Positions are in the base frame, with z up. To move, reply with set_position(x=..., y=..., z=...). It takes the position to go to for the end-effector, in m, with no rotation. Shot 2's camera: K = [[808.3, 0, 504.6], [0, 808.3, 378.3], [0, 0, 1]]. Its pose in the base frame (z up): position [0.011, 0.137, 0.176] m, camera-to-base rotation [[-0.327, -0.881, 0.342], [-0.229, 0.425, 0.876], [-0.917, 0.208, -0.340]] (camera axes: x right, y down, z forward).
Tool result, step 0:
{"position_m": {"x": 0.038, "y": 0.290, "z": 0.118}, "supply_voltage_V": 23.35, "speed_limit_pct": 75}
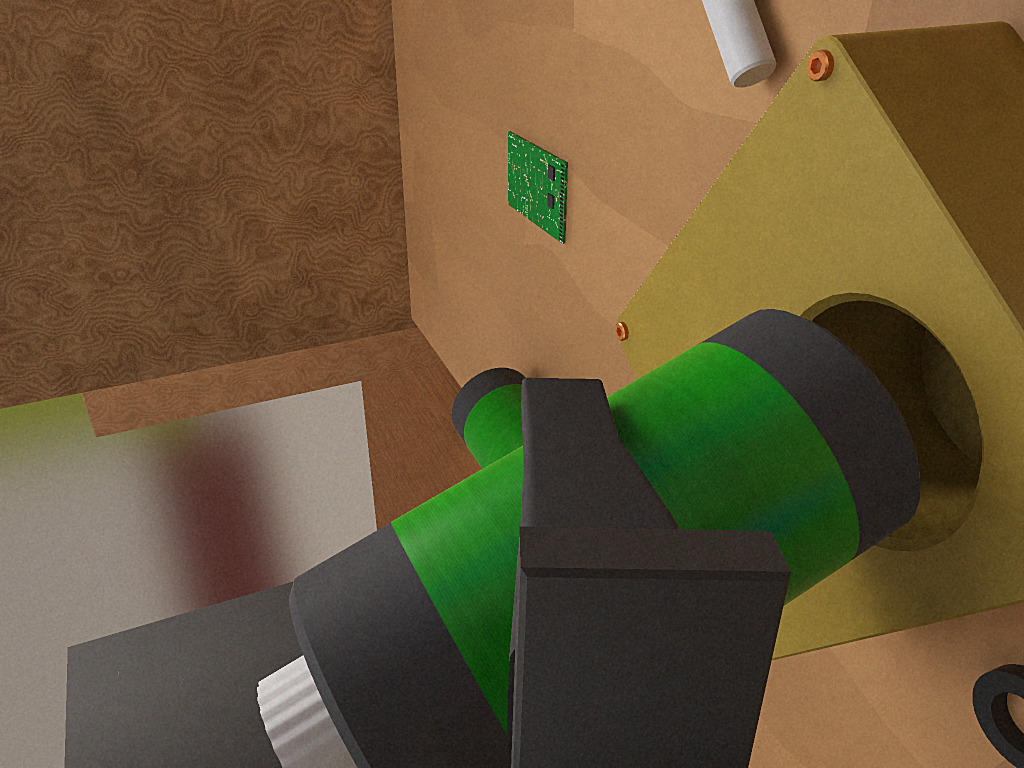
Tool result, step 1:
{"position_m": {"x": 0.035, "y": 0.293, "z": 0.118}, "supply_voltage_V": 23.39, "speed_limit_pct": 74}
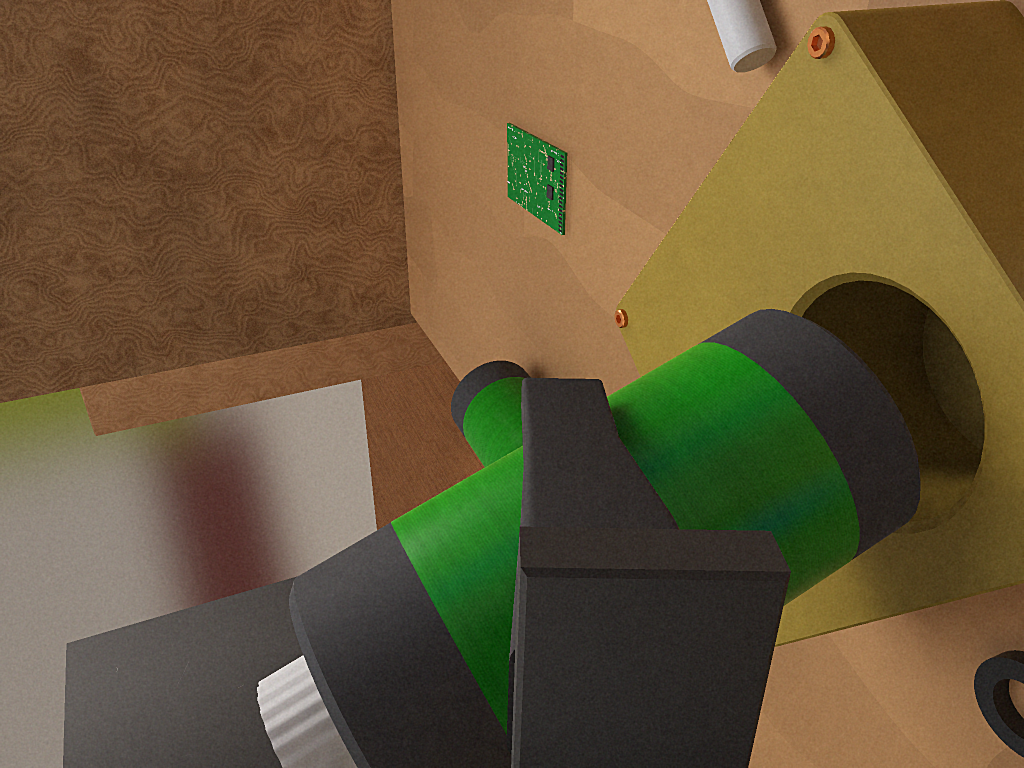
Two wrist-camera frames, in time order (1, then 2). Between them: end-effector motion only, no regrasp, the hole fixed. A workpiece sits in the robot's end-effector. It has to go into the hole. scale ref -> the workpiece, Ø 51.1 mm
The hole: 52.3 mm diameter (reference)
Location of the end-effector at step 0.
{"x": 0.038, "y": 0.290, "z": 0.118}
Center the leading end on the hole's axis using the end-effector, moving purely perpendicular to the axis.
set_position(x=0.035, y=0.295, z=0.118)
